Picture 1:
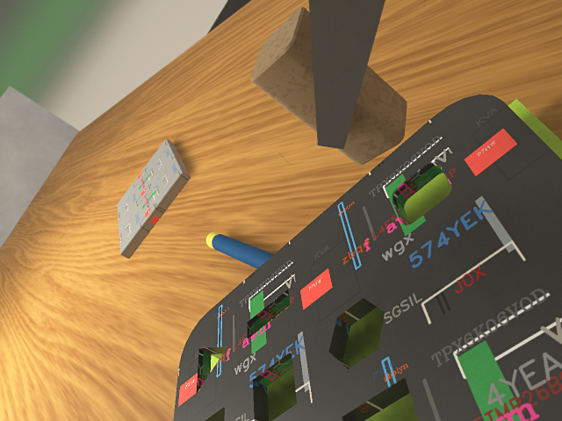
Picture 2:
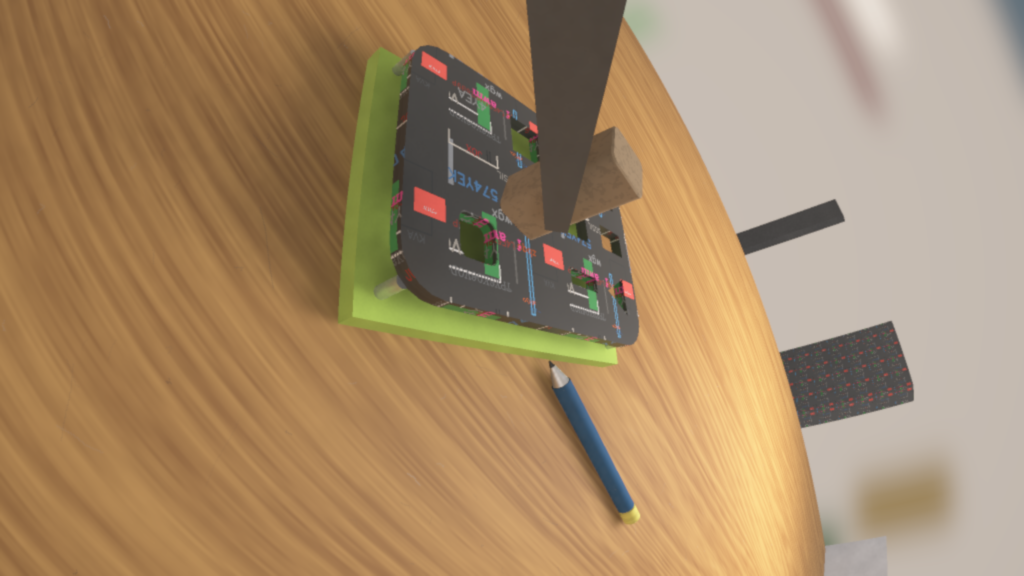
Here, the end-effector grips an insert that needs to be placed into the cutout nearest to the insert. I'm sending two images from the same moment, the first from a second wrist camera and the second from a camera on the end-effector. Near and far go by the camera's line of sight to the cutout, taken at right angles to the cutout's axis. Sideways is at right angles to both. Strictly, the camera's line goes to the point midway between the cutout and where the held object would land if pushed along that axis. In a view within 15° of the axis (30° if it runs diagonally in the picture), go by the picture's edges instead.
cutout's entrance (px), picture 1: (419, 192)
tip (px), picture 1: (382, 133)
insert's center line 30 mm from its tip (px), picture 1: (300, 64)
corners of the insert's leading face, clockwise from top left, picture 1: (363, 127), (407, 99), (404, 141), (357, 167)
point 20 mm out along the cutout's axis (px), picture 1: (376, 154)
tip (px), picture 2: (520, 207)
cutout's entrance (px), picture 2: (479, 238)
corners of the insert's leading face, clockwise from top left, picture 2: (509, 174), (538, 207), (530, 241), (498, 208)
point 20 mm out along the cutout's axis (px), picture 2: (522, 217)
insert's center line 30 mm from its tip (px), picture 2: (603, 171)
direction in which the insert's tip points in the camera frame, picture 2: [-0.77, 0.25, 0.59]
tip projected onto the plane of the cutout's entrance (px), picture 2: (467, 233)
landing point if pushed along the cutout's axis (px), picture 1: (434, 180)

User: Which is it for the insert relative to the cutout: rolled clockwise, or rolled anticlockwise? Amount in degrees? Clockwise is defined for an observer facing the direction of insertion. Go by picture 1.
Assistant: clockwise, 22.9°

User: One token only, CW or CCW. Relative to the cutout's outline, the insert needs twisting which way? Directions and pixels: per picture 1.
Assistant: CCW

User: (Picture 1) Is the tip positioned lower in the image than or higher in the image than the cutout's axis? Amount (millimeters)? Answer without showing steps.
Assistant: higher, 5.2 mm

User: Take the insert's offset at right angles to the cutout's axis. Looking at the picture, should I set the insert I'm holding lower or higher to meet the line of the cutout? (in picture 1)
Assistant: lower

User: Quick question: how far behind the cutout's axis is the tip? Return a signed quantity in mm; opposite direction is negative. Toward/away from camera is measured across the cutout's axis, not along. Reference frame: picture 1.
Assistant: -1.1

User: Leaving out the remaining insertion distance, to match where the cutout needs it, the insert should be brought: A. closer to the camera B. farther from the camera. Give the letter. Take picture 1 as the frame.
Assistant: B

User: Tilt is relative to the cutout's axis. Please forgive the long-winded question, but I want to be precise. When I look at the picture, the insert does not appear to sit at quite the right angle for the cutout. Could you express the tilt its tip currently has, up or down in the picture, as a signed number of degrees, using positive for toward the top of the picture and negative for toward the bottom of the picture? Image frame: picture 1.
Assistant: +1.8°

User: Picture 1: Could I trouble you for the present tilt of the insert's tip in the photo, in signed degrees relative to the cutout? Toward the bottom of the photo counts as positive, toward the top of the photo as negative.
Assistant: -1.8°

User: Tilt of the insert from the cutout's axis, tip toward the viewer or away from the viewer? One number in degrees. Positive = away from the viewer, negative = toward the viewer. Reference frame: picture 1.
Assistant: -1.4

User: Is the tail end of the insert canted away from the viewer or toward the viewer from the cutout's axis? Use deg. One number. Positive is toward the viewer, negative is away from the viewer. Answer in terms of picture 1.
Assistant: -1.4
